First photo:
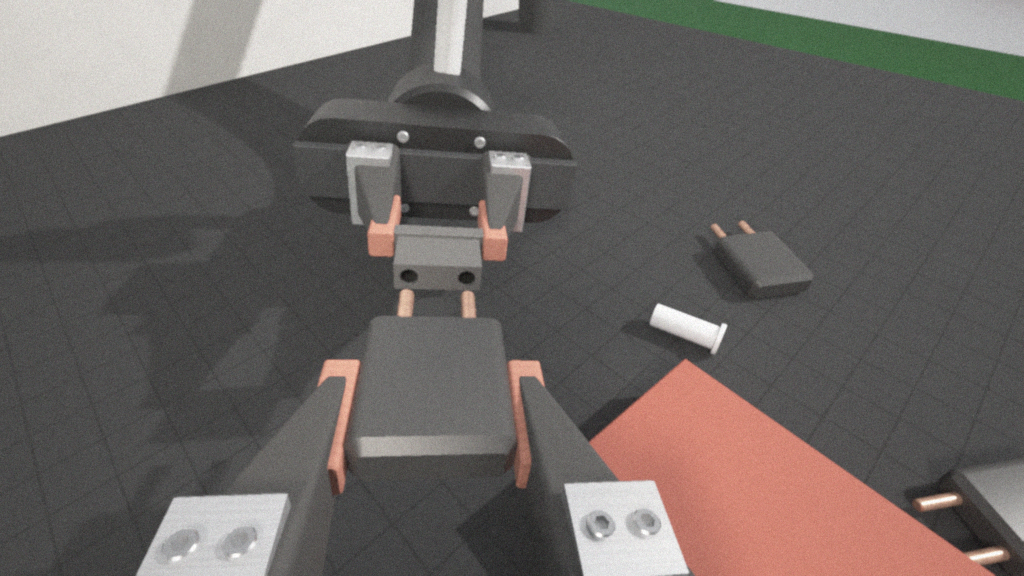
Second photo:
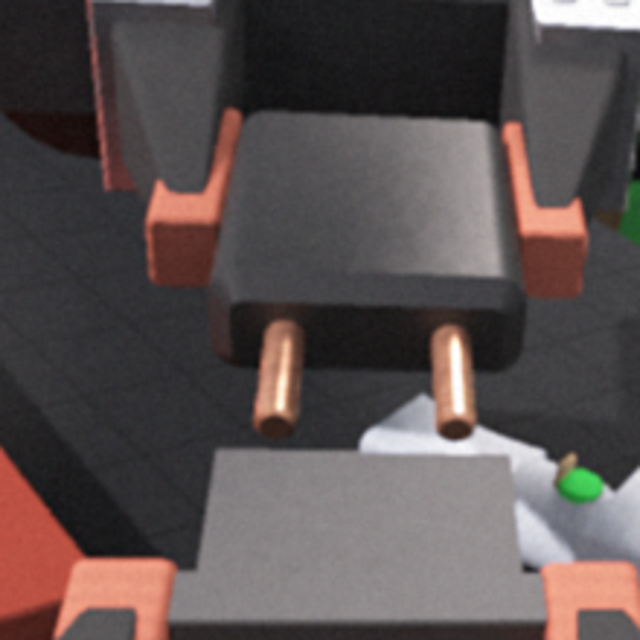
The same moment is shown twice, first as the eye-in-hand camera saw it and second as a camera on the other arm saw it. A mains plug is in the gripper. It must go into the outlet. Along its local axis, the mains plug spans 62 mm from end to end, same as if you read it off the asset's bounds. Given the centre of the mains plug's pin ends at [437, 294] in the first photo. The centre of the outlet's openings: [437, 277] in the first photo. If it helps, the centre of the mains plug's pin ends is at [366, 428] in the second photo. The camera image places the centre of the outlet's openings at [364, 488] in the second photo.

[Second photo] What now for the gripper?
It's lined up and straight, so guide it straight in.
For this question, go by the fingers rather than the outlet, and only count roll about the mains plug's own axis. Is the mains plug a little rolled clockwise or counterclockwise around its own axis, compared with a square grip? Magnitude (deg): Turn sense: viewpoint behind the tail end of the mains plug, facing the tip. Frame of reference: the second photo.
0 deg
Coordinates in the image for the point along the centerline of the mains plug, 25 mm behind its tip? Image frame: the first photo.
[435, 349]
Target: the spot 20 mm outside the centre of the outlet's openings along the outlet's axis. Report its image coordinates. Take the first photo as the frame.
[436, 315]
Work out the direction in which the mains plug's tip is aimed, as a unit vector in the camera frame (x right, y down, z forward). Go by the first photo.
[-0.11, -0.59, 0.80]
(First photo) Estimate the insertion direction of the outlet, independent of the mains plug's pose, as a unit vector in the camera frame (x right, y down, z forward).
[-0.11, -0.59, 0.80]
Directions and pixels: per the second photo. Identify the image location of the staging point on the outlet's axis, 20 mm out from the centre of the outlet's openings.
[367, 370]
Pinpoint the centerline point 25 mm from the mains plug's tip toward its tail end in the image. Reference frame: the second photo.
[369, 297]
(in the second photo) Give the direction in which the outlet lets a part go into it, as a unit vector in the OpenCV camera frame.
[0.09, 0.58, -0.81]
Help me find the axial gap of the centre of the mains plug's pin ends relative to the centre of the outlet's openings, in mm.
9.6
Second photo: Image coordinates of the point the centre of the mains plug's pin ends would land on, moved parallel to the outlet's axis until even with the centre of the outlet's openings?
[364, 488]
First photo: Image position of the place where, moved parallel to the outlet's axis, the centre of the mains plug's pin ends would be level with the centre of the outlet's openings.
[437, 277]
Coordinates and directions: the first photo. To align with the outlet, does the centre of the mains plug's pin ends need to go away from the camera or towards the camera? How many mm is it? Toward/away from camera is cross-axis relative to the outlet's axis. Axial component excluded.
0.0 mm
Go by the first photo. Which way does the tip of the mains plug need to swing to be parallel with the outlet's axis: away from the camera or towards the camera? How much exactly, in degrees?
0 deg
